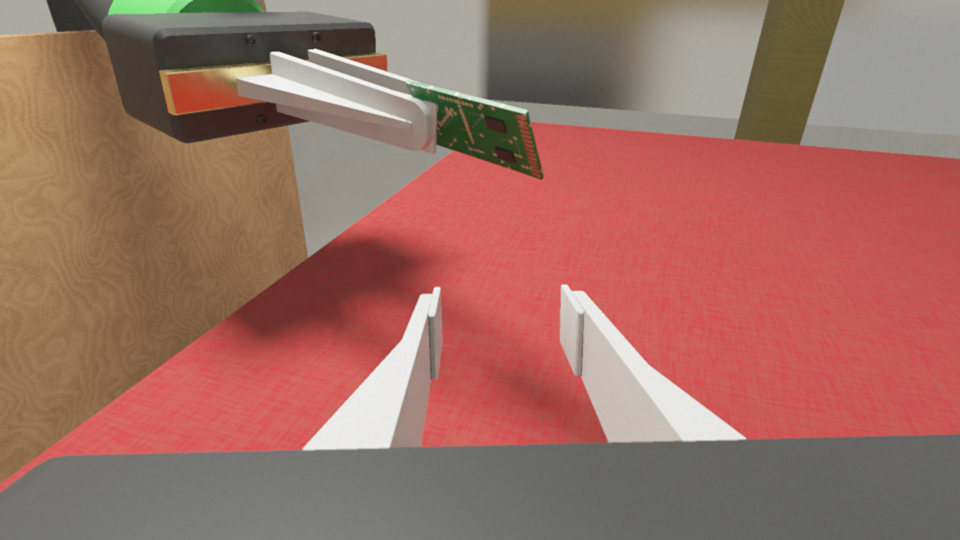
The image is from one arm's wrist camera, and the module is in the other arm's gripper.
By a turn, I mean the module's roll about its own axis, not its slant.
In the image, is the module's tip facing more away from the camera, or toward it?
toward
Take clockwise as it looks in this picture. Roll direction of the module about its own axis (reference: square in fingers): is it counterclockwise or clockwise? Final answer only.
counterclockwise
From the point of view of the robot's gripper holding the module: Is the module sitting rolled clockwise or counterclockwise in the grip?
clockwise
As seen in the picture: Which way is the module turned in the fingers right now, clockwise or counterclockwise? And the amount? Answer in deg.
counterclockwise, 31°
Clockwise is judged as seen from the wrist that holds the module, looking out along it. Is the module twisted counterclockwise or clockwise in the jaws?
clockwise
